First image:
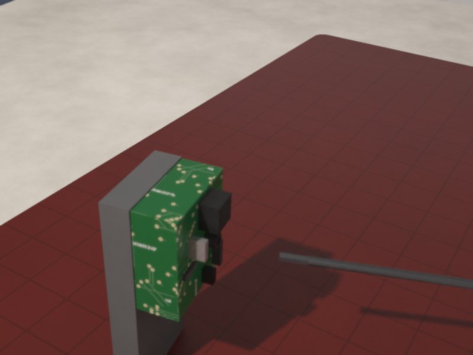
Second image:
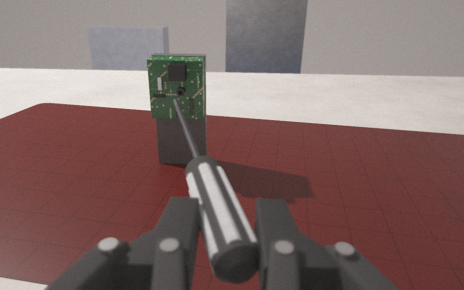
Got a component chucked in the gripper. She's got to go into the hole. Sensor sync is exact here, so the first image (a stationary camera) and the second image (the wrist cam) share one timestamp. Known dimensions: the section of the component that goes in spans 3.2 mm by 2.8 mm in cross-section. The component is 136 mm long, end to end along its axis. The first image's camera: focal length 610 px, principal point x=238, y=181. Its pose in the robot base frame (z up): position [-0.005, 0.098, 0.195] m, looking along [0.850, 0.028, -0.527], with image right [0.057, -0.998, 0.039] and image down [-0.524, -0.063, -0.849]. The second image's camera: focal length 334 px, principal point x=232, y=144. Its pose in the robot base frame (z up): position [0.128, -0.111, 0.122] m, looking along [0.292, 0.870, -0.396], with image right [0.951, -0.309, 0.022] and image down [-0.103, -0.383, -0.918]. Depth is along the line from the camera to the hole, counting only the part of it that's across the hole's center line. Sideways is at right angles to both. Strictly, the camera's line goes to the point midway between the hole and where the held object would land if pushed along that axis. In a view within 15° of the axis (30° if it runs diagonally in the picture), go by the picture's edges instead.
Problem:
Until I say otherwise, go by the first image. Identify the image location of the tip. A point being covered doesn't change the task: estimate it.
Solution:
x=279, y=256

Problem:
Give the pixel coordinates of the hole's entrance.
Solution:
x=218, y=241

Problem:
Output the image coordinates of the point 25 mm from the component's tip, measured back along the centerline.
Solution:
x=352, y=266

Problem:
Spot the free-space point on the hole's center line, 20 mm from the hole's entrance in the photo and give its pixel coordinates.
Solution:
x=272, y=255

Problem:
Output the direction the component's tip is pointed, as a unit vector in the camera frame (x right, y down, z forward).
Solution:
[-0.99, -0.14, 0.02]

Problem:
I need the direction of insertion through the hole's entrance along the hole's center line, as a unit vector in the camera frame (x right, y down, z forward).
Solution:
[-0.93, -0.22, 0.29]

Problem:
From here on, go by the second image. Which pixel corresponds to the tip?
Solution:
x=175, y=100

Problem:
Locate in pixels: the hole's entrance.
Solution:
x=180, y=92

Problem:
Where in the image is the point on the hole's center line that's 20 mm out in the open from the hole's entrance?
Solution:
x=175, y=100

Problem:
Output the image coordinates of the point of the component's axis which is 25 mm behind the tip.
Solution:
x=181, y=116

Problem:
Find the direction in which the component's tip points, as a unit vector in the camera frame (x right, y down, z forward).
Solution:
[-0.28, -0.45, 0.85]

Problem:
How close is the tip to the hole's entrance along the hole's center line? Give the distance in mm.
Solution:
22.2 mm

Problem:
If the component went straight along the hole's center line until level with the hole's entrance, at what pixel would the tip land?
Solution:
x=180, y=91

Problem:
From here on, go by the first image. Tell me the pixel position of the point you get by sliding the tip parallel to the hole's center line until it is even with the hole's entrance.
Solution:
x=218, y=239

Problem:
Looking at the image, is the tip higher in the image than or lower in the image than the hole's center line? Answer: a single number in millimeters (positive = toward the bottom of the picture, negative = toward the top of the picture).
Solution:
-0.4

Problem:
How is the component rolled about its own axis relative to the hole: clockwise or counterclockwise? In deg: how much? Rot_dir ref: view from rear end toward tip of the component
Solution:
Hard to tell from this view: somewhere between 26° clockwise and 22° counterclockwise. A closer look or another angle would help.

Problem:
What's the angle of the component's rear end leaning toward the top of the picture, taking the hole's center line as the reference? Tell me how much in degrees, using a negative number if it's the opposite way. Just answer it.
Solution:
7

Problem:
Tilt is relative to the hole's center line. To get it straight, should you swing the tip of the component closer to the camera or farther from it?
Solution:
farther

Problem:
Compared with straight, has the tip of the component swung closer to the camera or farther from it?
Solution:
closer
